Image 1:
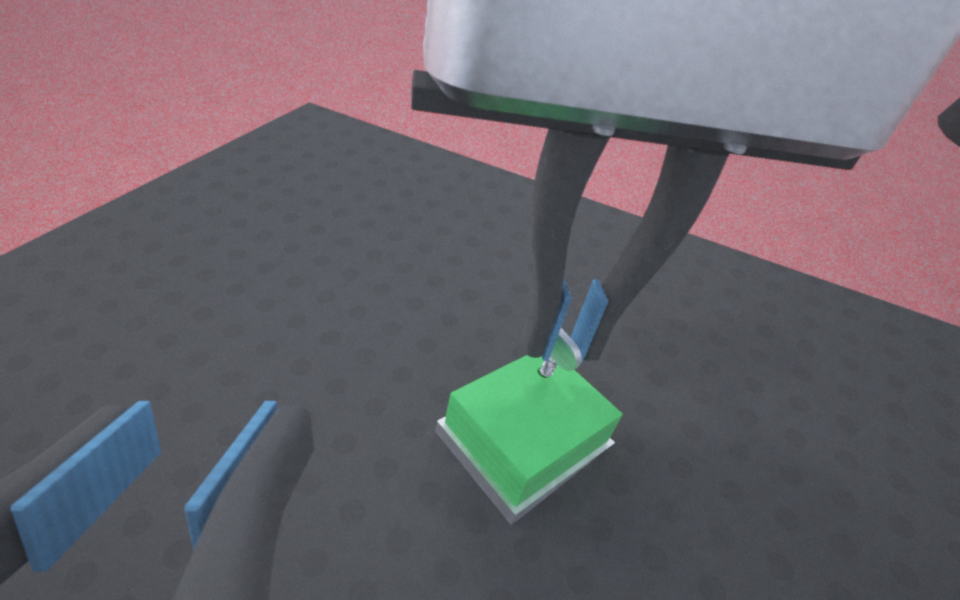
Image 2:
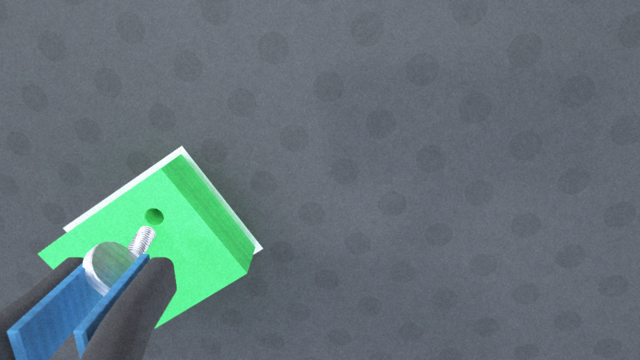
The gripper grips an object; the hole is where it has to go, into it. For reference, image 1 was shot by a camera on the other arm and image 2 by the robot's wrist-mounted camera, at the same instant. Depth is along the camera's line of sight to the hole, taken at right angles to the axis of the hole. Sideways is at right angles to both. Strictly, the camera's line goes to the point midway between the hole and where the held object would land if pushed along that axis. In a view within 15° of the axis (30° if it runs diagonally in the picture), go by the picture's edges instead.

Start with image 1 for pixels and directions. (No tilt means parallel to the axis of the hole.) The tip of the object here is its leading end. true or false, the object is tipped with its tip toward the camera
false
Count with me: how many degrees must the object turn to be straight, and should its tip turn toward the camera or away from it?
11 degrees, toward the camera.
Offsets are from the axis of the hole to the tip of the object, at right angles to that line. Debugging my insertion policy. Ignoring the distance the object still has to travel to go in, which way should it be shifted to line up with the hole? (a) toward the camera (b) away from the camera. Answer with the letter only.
b
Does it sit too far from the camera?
No.
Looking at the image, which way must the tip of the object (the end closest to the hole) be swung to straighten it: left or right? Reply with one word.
right
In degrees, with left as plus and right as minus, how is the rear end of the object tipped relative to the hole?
-4°
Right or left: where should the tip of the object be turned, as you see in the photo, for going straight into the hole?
right
